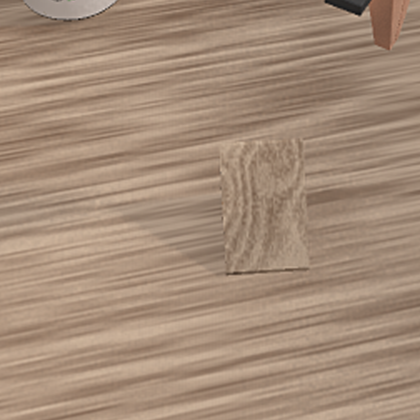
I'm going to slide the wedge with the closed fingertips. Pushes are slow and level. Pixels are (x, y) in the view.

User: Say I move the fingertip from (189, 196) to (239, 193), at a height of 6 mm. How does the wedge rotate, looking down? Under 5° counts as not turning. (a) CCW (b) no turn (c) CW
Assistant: c
